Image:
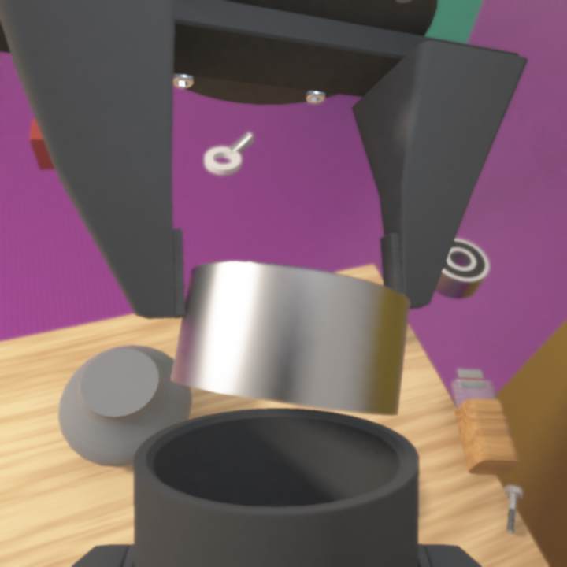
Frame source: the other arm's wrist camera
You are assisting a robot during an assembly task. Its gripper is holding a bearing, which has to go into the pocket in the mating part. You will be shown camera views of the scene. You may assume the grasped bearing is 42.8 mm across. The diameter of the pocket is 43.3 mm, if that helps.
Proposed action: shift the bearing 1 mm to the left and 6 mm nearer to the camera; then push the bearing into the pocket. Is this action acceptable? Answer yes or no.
No. Tilt the bearing's tail end 8 degrees to the left and 12 degrees nearer to the camera, pivoting on its leading end. Then make that move, and slide it straight in.
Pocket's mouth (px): x=276, y=446
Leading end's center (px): x=283, y=395
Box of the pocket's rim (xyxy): [153, 412, 399, 502]
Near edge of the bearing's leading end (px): x=288, y=404
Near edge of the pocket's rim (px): x=275, y=503
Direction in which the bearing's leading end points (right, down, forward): [-0.15, 0.98, -0.17]
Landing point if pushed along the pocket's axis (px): x=283, y=435
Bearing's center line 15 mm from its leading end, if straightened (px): x=283, y=317
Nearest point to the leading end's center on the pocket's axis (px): x=276, y=404
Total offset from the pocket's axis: 6 mm
